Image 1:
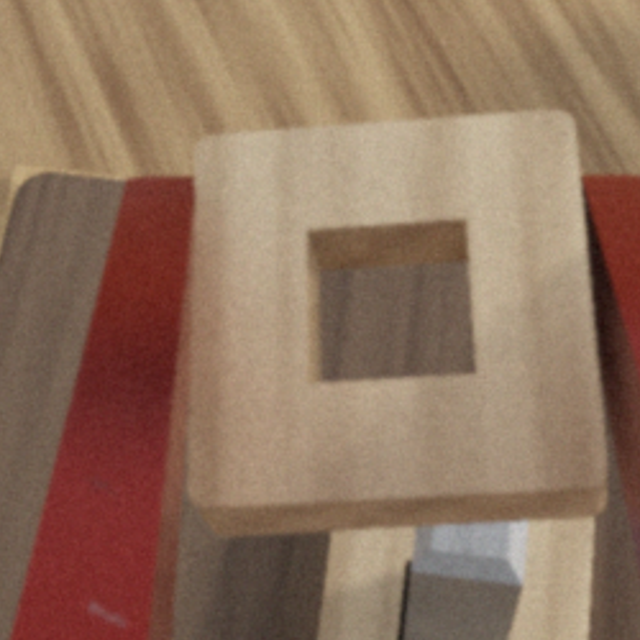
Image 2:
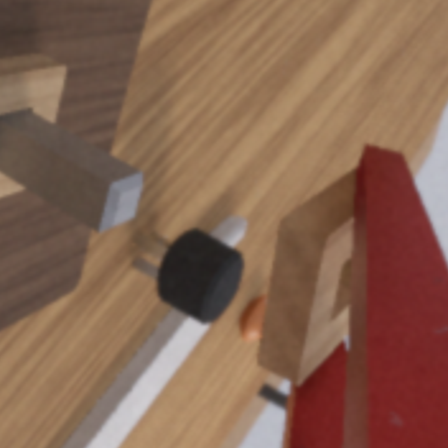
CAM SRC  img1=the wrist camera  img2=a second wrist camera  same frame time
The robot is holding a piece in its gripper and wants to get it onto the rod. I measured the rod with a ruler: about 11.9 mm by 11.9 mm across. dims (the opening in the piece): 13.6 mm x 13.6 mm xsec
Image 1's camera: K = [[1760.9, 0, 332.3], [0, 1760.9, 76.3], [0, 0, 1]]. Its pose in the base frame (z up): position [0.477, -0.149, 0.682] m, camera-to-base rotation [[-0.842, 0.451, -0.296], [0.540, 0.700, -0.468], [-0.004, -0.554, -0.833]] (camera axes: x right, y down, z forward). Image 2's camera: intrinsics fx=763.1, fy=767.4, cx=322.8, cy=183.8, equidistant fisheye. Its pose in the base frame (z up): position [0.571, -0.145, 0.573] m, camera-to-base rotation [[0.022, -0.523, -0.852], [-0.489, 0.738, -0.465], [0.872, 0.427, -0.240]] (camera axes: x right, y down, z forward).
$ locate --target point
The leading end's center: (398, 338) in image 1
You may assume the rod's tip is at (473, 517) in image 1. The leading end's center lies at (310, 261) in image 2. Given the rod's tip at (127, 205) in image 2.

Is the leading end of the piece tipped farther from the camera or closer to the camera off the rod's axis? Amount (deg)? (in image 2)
farther, 8 deg
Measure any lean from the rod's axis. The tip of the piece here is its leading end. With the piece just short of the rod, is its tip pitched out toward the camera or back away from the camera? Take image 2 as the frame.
Back away from the camera
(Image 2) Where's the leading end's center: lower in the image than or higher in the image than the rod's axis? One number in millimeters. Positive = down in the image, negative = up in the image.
-8
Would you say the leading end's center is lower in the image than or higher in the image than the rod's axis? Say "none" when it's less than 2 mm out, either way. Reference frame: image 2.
higher
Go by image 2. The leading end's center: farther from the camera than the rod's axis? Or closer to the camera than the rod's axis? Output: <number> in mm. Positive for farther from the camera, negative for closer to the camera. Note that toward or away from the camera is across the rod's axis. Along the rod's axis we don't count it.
-5
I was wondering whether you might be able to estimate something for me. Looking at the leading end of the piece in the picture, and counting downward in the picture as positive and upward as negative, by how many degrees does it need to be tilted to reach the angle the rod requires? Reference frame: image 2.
-3°
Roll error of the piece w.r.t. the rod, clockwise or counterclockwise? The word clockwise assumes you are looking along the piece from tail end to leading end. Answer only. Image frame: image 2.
counterclockwise
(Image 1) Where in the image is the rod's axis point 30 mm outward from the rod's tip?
(493, 405)
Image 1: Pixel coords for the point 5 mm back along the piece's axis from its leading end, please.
(393, 317)
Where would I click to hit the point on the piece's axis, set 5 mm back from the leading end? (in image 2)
(333, 271)
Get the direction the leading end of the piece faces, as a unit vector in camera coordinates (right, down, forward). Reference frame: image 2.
[-0.86, -0.35, 0.36]
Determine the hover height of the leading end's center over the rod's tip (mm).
43 mm
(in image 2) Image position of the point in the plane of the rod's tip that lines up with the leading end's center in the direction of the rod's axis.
(136, 168)
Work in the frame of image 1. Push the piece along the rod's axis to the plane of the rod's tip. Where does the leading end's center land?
(387, 509)
